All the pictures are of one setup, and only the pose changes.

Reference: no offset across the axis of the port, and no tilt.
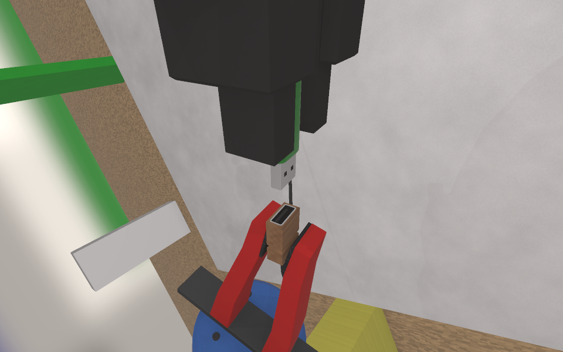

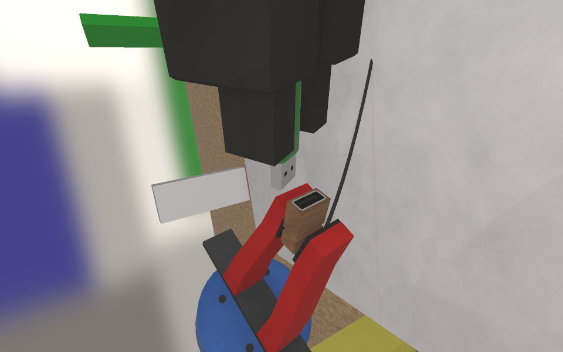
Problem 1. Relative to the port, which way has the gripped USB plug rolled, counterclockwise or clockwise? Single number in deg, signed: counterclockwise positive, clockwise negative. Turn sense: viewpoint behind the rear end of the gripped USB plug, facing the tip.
21

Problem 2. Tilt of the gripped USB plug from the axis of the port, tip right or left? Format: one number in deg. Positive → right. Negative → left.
7

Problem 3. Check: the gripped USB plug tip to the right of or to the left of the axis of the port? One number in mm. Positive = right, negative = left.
-11.0
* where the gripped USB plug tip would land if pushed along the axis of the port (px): (283, 184)

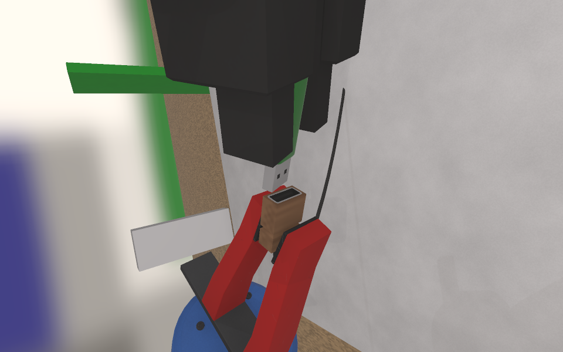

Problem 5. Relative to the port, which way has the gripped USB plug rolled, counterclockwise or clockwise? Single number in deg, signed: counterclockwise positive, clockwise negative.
18

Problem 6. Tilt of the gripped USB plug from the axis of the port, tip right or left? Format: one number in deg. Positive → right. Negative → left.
-2

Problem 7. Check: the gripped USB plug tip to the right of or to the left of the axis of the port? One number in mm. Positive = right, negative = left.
-4.3
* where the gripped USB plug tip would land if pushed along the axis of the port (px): (274, 189)

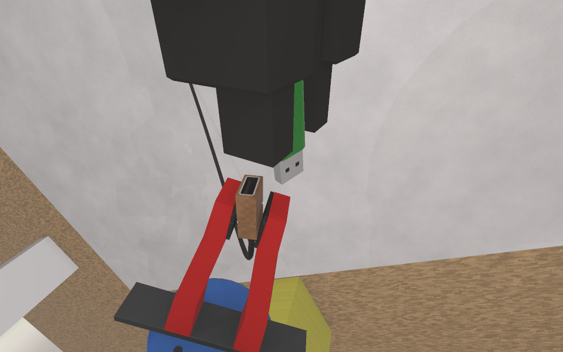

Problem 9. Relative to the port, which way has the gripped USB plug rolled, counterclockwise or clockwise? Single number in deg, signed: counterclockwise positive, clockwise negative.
-42

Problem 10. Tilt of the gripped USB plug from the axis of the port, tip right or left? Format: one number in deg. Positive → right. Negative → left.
7

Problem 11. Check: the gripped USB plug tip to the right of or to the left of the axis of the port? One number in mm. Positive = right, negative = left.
16.0
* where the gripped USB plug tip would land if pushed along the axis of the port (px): (289, 181)

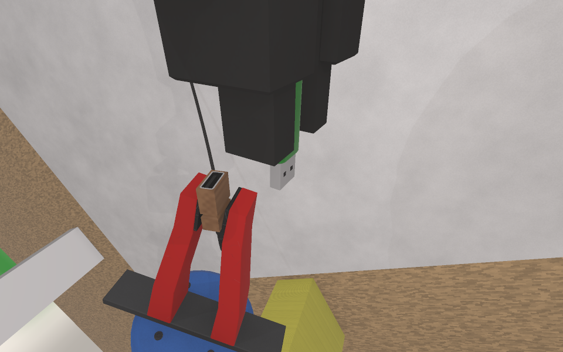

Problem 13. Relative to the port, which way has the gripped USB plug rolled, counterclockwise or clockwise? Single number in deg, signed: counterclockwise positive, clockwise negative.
-19

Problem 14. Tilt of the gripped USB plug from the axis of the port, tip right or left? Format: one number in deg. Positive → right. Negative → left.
0

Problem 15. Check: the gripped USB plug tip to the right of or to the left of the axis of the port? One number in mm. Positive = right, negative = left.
28.4
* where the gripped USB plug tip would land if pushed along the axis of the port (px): (282, 190)

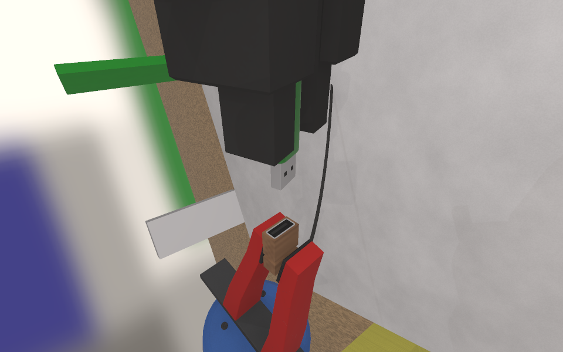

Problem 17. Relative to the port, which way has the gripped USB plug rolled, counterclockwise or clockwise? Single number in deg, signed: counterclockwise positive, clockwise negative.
15

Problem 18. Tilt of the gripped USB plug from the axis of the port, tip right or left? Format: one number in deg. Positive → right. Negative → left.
0

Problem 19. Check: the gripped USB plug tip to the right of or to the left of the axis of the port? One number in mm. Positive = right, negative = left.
1.1
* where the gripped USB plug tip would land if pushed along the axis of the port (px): (283, 229)

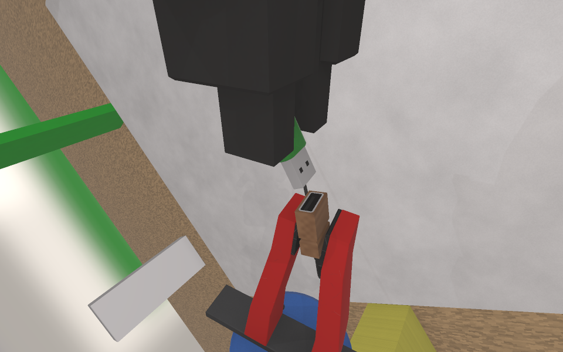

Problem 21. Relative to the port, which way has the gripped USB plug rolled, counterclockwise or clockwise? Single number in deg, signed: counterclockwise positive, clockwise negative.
-4

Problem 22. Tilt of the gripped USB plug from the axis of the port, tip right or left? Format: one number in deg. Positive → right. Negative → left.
17

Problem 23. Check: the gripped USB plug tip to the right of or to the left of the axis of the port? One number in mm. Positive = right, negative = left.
-1.4
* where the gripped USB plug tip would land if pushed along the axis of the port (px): (307, 201)

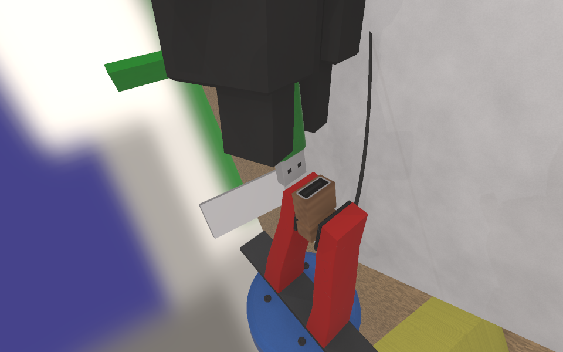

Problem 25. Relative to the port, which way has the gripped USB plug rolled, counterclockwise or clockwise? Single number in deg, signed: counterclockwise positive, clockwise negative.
2

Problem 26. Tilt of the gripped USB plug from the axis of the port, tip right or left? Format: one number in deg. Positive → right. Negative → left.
0

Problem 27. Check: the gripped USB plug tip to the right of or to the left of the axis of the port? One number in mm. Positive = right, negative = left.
-7.7
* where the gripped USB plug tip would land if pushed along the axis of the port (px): (292, 178)
